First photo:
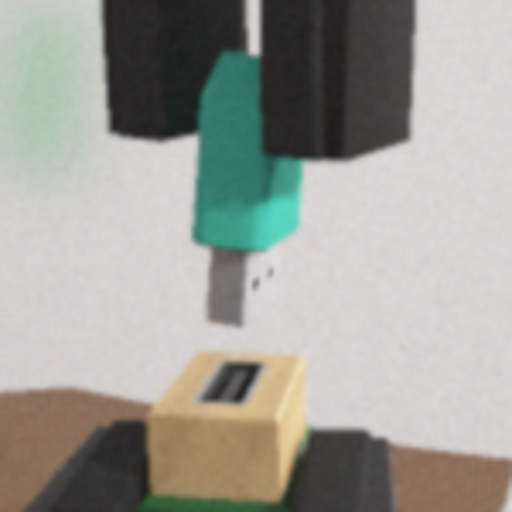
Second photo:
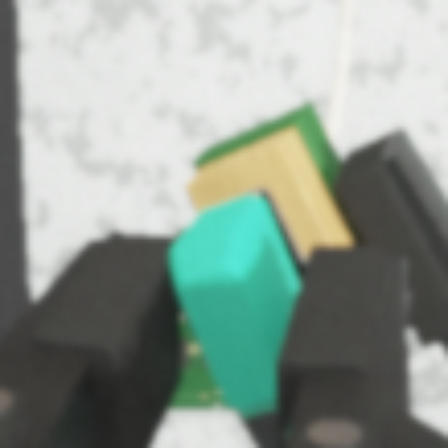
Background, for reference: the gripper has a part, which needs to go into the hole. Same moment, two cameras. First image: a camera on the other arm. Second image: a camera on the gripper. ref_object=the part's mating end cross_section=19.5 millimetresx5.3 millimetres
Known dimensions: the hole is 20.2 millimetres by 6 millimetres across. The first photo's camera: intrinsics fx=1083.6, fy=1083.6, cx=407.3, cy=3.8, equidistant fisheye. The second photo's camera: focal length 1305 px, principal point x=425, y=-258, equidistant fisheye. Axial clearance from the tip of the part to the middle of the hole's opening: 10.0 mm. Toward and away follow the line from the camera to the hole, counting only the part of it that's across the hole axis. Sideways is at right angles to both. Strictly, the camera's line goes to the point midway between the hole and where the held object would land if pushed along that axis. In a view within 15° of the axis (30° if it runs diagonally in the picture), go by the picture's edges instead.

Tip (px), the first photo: x=243, y=310
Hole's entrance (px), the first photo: x=233, y=381
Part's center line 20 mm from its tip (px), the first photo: x=253, y=170
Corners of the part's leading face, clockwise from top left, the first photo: x=204, y=322, x=243, y=294, x=277, y=298, x=242, y=328
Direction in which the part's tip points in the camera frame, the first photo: [-0.08, 1.00, -0.05]
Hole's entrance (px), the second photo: x=277, y=256
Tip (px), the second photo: x=266, y=260
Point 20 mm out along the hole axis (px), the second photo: x=251, y=299
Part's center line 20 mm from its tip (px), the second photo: x=248, y=300
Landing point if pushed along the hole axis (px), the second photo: x=278, y=240
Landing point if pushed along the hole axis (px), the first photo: x=244, y=377
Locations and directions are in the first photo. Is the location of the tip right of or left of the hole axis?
Right
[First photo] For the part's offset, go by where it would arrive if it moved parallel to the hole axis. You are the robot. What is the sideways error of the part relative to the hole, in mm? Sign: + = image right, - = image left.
+1.6 mm
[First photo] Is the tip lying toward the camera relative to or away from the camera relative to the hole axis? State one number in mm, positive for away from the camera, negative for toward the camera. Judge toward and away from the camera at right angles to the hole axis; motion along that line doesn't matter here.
1.9
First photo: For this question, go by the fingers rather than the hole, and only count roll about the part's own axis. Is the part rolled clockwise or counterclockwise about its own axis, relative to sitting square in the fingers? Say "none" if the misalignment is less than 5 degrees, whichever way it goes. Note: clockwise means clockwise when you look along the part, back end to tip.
Counterclockwise
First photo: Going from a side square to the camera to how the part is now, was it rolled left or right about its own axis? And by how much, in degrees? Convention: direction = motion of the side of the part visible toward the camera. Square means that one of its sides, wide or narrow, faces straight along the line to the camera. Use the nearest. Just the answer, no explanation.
14 degrees left
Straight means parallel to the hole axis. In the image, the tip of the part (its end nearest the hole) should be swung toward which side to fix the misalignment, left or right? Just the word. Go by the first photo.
right
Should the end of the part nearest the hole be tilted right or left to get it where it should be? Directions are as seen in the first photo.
right
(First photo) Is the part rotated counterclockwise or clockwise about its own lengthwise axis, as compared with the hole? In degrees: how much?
6 degrees clockwise
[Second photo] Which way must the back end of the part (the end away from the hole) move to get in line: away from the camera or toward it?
Away from the camera
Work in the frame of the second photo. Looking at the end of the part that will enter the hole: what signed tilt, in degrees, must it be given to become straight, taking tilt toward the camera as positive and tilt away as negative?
4°
